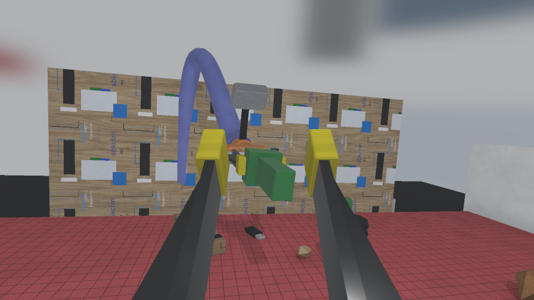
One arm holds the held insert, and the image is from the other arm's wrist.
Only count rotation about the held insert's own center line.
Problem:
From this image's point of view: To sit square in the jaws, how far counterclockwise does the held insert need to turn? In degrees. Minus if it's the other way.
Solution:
3
